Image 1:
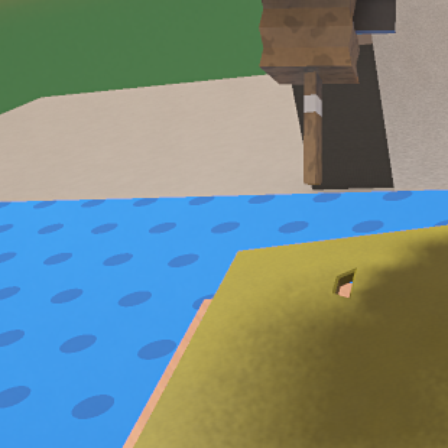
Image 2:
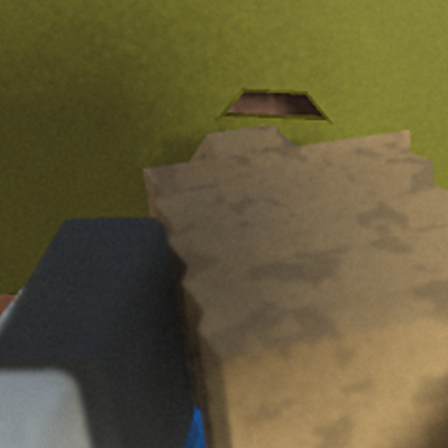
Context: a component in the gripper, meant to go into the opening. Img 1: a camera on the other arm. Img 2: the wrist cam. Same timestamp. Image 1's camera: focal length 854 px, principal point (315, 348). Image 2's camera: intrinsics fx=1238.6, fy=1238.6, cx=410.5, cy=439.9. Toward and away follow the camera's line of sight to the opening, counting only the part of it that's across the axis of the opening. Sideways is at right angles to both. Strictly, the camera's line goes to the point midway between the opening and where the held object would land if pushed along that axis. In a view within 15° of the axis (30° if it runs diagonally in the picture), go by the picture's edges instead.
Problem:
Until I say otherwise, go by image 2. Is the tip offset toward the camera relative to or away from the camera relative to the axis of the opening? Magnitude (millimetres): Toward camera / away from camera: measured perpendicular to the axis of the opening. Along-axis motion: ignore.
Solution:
1.8 mm toward
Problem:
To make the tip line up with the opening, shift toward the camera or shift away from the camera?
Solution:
Away
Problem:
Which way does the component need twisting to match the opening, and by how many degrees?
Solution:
Clockwise, 4°
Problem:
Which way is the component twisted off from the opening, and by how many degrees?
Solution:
Counterclockwise, 4°
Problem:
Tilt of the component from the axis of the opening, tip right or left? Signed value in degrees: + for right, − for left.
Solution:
-21
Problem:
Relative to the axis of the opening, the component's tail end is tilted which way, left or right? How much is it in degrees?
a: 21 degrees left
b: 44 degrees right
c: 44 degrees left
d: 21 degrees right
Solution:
d
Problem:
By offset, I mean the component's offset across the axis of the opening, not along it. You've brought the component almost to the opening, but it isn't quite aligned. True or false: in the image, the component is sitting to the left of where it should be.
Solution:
True
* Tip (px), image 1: (312, 184)
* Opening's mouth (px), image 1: (344, 283)
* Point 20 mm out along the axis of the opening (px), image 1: (326, 188)
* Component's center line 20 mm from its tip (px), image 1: (312, 74)
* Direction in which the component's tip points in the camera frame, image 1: [-0.01, 0.98, 0.18]
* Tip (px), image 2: (240, 139)
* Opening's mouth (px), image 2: (274, 106)
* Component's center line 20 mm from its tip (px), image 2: (286, 231)
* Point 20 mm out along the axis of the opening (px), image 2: (251, 157)
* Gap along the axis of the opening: 21.5 mm
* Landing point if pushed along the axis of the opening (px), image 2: (266, 86)
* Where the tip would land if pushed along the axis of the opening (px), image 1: (332, 286)
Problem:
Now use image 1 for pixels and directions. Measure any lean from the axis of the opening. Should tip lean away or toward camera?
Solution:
away
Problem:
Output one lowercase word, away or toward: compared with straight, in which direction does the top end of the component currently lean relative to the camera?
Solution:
away
